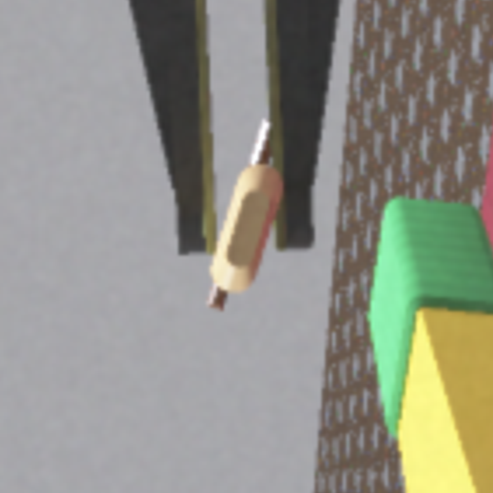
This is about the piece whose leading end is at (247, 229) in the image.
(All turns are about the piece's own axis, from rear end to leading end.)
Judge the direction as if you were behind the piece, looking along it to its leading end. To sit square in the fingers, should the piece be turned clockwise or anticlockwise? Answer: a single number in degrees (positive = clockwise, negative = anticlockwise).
+19.7
